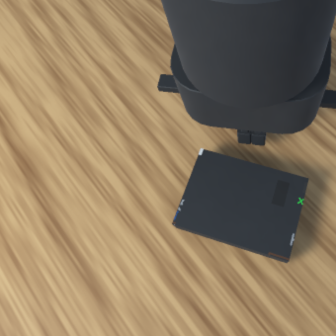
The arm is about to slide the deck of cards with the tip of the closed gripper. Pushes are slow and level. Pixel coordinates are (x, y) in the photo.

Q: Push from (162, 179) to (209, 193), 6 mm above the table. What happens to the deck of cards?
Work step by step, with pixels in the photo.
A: In the photo, it goes mostly right.
The center of mass is at (242, 203).
The push's line passes through the center of mass.
Pushing right, through the center of mass, slides it with almost no turn.
Answer: It slides along with almost no turn.
